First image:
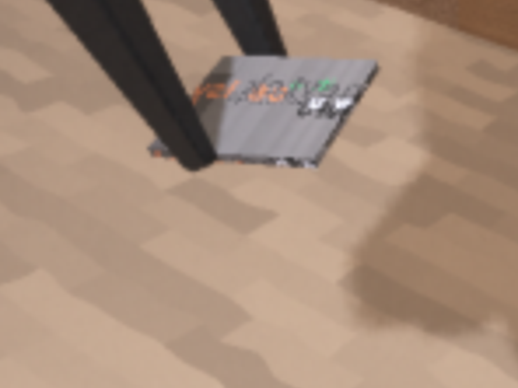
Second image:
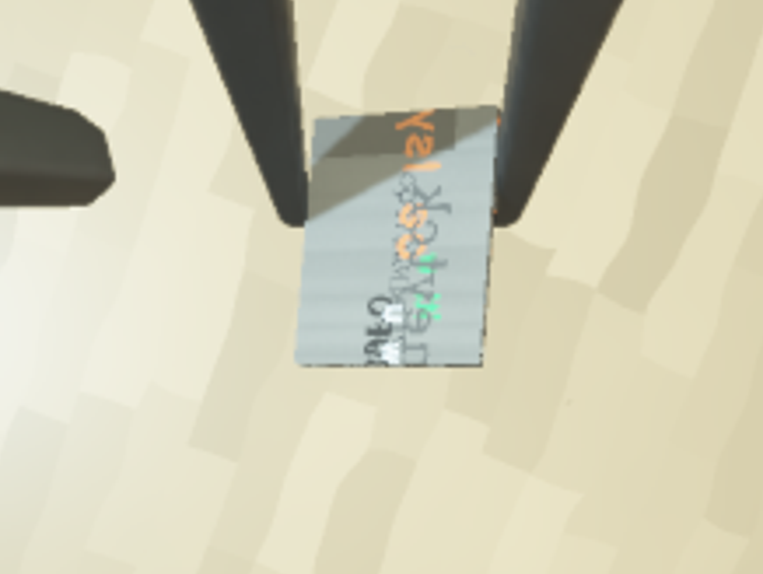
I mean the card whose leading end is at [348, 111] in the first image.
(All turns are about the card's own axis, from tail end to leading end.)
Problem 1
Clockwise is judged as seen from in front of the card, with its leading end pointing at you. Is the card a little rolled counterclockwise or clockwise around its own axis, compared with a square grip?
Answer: counterclockwise
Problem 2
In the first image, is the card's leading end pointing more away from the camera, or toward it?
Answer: toward
